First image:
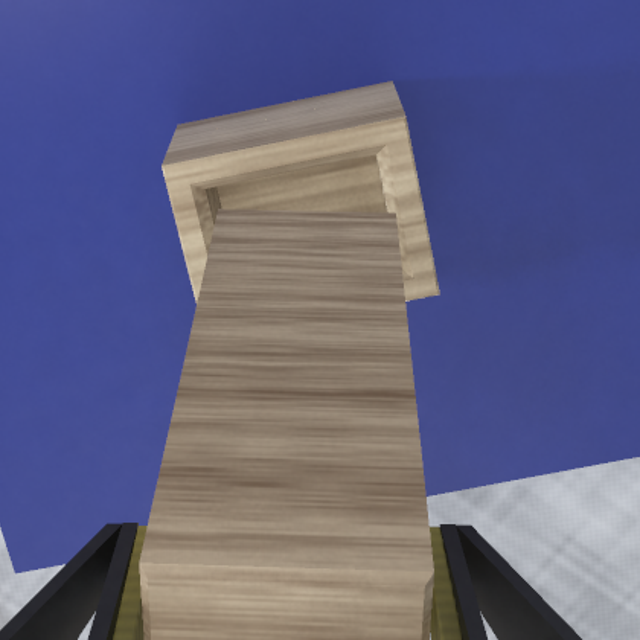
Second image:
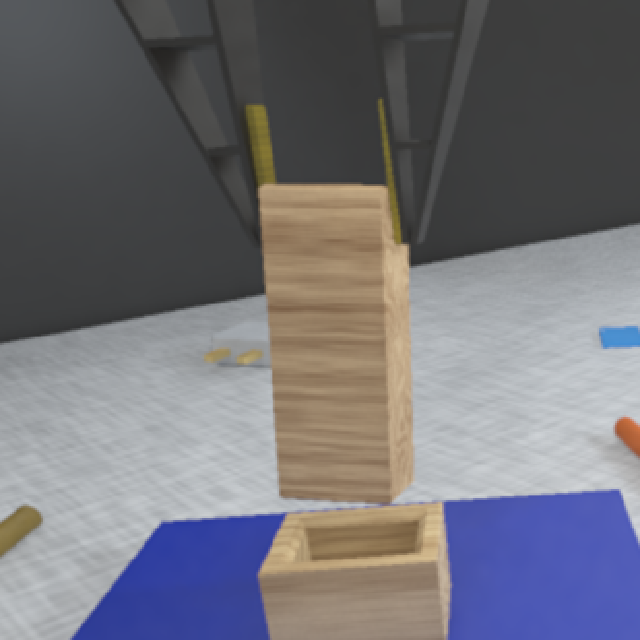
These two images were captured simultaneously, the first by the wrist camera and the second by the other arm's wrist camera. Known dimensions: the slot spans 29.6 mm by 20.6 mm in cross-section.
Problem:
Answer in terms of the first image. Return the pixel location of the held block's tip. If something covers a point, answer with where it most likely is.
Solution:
(306, 260)
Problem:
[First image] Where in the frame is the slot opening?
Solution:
(303, 232)
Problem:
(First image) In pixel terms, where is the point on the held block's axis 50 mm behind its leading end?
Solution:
(294, 484)
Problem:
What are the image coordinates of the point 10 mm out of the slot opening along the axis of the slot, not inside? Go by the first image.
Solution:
(303, 255)
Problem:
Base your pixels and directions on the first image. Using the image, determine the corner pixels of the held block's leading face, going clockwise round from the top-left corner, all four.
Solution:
(224, 211), (389, 215), (385, 307), (226, 303)
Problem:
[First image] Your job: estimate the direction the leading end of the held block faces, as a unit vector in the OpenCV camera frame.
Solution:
[0.03, -0.37, 0.93]
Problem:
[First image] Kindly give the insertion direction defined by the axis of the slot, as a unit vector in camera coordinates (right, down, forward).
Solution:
[-0.01, -0.24, 0.97]
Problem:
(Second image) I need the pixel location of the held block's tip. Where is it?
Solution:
(349, 491)
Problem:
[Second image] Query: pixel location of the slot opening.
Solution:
(357, 534)
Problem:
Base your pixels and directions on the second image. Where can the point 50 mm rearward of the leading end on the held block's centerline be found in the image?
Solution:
(339, 286)
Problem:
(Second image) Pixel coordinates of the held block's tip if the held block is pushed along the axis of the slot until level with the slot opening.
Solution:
(355, 534)
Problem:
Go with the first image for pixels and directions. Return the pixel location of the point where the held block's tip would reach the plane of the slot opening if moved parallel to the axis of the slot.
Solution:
(305, 232)
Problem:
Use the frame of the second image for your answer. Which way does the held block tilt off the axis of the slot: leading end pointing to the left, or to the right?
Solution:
Left
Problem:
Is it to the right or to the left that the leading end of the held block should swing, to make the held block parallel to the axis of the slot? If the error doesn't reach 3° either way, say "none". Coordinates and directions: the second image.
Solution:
Right
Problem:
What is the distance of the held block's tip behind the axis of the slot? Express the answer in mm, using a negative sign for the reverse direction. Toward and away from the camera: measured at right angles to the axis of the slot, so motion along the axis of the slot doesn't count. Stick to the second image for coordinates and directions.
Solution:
+0.2
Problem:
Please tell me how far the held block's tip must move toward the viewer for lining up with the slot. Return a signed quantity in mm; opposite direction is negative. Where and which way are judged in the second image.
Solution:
+0.2
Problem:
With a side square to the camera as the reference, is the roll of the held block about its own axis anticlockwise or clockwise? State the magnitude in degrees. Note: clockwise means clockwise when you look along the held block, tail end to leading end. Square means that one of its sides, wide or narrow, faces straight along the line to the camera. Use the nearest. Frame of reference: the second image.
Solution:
Clockwise, 22°
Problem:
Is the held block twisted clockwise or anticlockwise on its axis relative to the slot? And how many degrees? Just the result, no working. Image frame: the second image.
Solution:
Clockwise, 12°
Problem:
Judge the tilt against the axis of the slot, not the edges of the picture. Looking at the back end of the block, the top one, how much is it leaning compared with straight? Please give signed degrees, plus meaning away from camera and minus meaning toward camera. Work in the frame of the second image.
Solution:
+6°
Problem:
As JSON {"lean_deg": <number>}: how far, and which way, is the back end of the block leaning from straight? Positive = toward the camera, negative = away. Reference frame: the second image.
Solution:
{"lean_deg": -6}
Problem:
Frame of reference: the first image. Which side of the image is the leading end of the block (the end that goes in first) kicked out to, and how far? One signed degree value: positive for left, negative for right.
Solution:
-2°
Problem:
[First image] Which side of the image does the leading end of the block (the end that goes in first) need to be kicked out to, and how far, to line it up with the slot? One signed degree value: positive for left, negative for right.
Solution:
2°
